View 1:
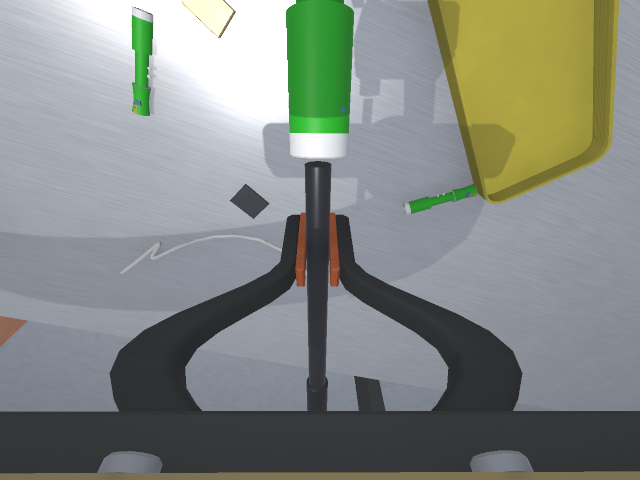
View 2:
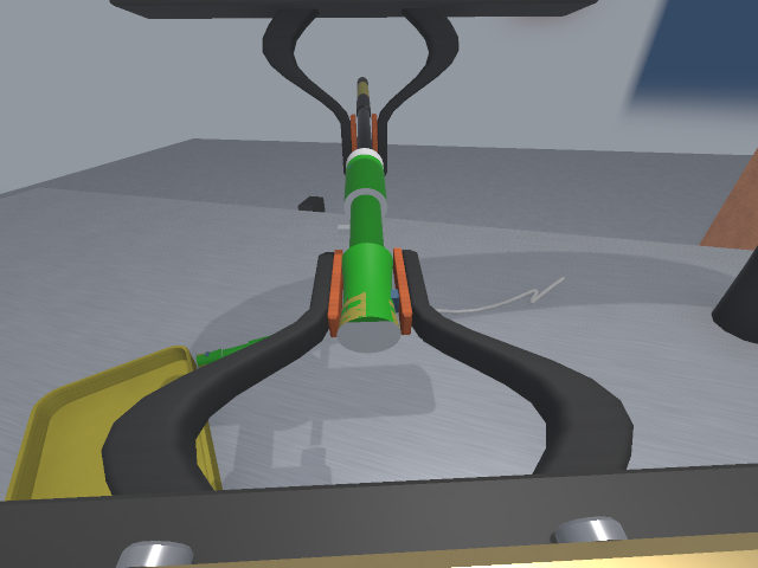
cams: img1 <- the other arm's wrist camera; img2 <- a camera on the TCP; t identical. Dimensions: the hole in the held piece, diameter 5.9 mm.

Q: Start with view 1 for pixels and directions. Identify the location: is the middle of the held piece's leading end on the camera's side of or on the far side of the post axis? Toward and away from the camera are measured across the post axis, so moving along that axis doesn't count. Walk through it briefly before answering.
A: View 1: leading end at (319, 155), post at (318, 164)
View 2: leading end at (364, 165), post at (365, 168)
Let g be the gap along the axis, d the offset away from view 1's camera, and s the offset to the right in view 1
s ≈ 0.2 mm
In view 1 it looks 1.6 mm out along the axis: 0.97 g + 0.23 d = 1.6
In view 2 it looks -0.9 mm out along the axis: 0.35 g + 0.94 d = -0.9
Solving: g = 2.1 mm, d = -1.7 mm
Final answer: Camera's side

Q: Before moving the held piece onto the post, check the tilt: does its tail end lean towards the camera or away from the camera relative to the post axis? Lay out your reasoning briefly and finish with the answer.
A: Leading end at (319, 155)
20 mm back along its center line: (319, 31)
If it were straight, that would be at (319, 27)
The difference has a component of 2.7 px away from the camera
At about 1.14 px/mm, that's 2.7 / 1.14 = 2.4 mm
Its tail end leans asin(2.4 / 20) = 7° that way, so its leading end points towards the camera
Final answer: Away

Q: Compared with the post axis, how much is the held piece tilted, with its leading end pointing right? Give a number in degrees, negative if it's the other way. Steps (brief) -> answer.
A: Leading end at (319, 155)
20 mm back along its center line: (319, 31)
If it were straight, that would be at (319, 27)
The difference has a component of 0.2 px right
At about 6.1 px/mm, that's 0.2 / 6.1 = 0.0 mm
Its tail end leans asin(0.0 / 20) = 0° that way
Final answer: 0

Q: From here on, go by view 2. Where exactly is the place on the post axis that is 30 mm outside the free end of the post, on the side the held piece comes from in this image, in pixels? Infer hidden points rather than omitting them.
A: (366, 215)

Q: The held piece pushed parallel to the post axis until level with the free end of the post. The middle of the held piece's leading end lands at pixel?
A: (364, 163)

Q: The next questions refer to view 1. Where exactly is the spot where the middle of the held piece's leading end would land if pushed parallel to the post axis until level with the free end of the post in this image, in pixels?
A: (318, 166)
